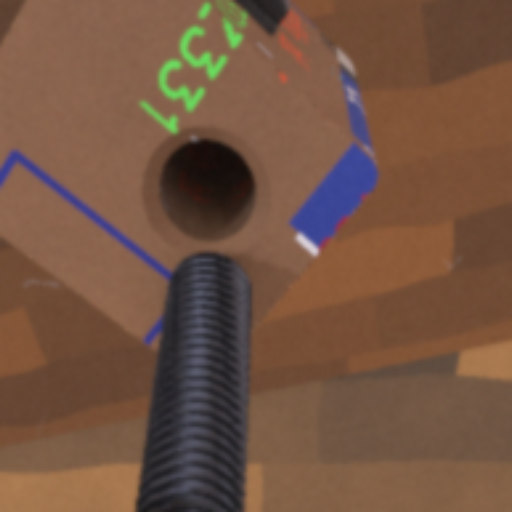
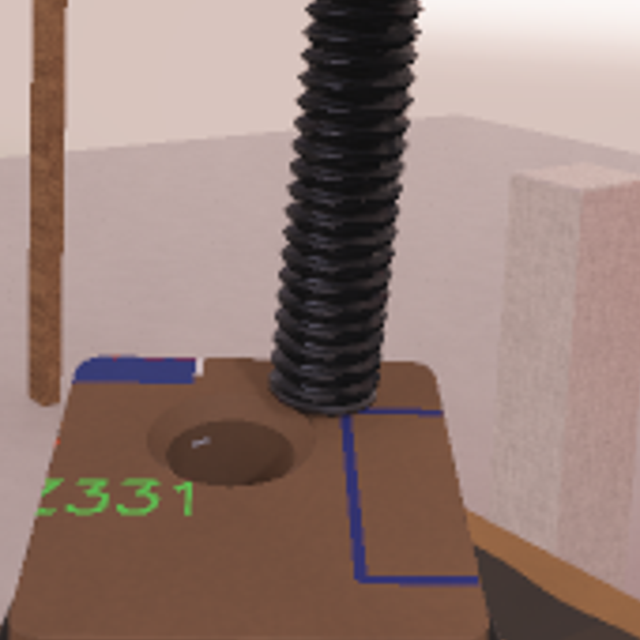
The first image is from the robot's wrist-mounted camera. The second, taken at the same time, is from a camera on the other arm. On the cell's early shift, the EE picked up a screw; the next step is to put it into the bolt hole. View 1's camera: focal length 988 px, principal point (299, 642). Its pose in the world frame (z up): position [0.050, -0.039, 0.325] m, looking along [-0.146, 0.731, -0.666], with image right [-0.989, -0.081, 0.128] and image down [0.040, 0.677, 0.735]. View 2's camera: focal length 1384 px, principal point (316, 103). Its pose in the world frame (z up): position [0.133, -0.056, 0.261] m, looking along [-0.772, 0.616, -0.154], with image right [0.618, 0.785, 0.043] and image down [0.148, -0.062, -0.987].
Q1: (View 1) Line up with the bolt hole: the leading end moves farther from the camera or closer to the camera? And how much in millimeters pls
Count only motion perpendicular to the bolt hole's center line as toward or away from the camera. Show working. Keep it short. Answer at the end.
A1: View 1: leading end at (210, 290), bolt hole at (206, 196)
View 2: leading end at (322, 393), bolt hole at (231, 437)
Let g be the gap along the axis, d the offset away from view 1's camera, and s the offset to the right in view 1
s ≈ 2.2 mm
In view 1 it looks 9.6 mm out along the axis: 0.3 g + 0.95 d - 0.03 s = 9.6
In view 2 it looks 3.9 mm out along the axis: 0.85 g + 0.23 d + 0.48 s = 3.9
Solving: g = 0.6 mm, d = 10.0 mm
Answer: 10.0 mm closer
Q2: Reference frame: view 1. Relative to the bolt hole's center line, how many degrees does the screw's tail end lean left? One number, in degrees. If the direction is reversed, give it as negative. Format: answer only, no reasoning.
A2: -2
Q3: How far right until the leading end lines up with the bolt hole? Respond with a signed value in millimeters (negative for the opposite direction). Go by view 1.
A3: -2.2
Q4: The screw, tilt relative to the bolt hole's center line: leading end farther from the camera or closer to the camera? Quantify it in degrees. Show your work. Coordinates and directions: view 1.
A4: Leading end at (210, 290)
30 mm back along its center line: (196, 440)
If it were straight, that would be at (191, 413)
The difference has a component of 25.9 px farther from the camera
At about 9.4 px/mm, that's 25.9 / 9.4 = 2.8 mm
Its tail end leans asin(2.8 / 30) = 5° that way, so its leading end points closer to the camera
Answer: 5° closer
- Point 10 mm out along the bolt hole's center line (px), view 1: (200, 227)
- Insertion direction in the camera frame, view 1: [-0.01, -0.65, 0.76]
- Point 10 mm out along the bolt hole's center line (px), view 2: (233, 331)
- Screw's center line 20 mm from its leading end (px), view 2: (345, 178)
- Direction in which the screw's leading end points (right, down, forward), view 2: [-0.10, 0.96, 0.25]
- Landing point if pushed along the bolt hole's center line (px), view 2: (322, 398)
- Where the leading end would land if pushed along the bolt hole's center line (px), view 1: (210, 288)
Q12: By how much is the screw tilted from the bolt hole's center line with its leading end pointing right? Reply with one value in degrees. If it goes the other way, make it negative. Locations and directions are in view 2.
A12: -4
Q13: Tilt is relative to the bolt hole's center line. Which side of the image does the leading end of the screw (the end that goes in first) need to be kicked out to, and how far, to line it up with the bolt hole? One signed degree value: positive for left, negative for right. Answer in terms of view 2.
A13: -4°
